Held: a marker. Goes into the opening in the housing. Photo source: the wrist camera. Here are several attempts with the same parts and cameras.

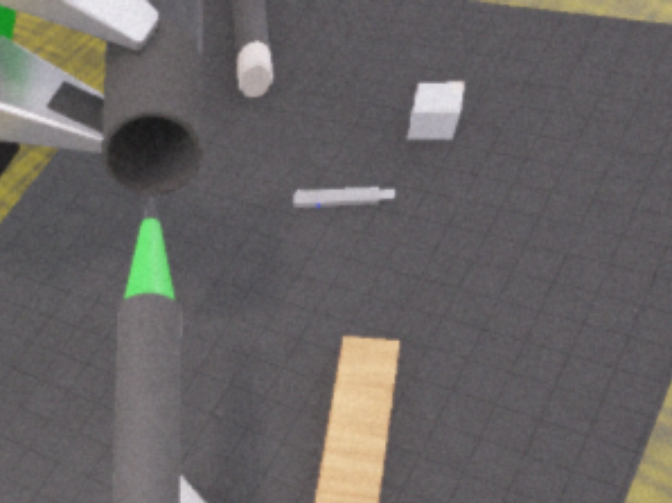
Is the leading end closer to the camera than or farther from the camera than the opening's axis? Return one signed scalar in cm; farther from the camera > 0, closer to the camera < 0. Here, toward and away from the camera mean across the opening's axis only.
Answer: 0.00
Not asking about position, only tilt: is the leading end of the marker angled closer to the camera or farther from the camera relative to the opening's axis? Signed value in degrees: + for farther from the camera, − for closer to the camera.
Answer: 0
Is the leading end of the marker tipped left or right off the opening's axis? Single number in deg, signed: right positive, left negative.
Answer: 0
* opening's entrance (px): [151, 157]

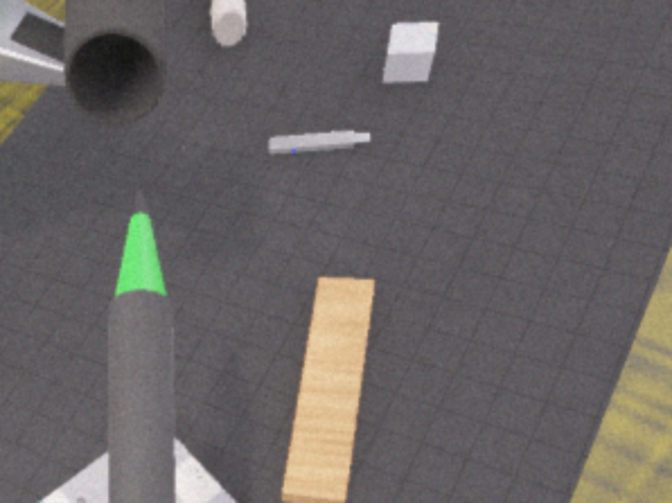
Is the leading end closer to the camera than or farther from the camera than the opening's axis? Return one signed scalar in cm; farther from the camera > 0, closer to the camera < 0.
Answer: 0.23
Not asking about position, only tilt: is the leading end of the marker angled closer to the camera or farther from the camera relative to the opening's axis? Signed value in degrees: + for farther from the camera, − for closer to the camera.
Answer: 0
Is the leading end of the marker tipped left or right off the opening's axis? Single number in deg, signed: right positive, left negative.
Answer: 0
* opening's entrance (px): [114, 81]
